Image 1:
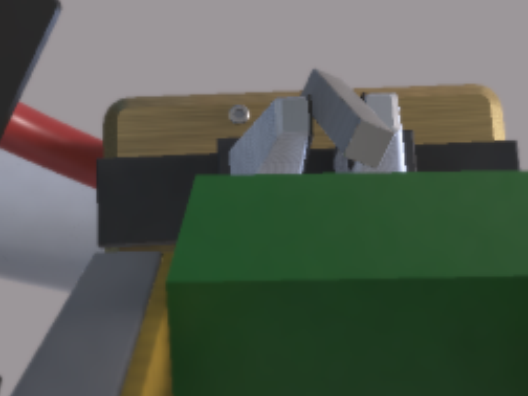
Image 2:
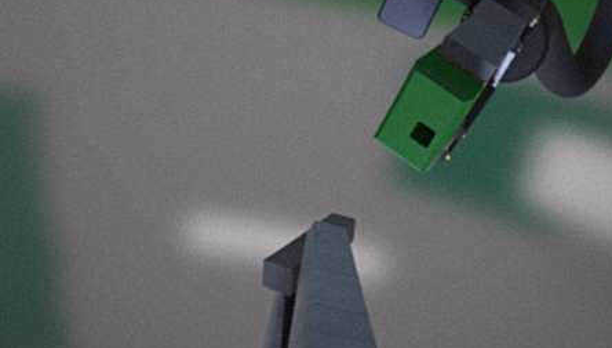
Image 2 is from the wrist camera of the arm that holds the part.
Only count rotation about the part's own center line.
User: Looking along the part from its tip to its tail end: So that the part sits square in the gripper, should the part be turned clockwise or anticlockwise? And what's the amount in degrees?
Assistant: 27° anticlockwise

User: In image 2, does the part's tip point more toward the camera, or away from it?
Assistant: away

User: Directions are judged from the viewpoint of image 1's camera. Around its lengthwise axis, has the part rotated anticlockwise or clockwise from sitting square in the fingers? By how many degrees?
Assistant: 27° clockwise
